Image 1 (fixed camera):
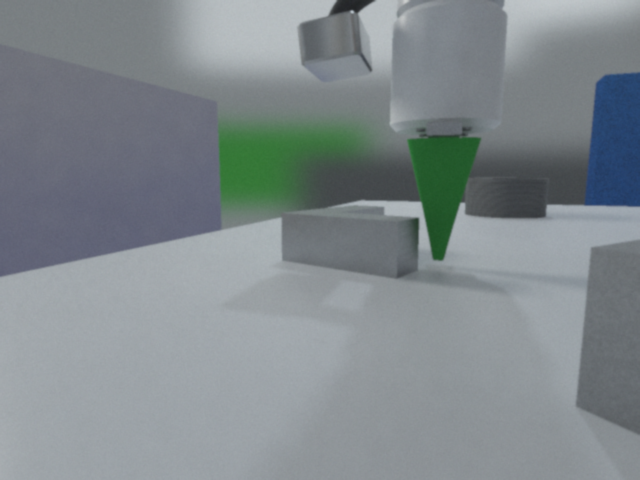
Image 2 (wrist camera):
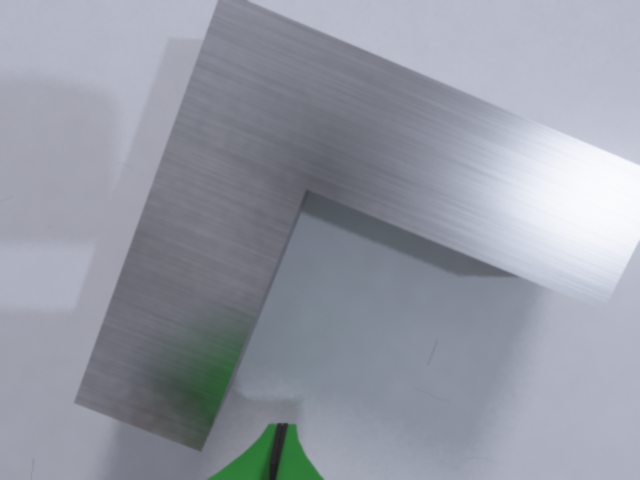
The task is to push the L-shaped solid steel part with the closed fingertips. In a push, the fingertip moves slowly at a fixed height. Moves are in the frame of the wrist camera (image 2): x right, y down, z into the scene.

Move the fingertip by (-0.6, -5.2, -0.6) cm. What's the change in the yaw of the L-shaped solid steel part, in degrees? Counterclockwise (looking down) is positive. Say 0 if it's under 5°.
-28
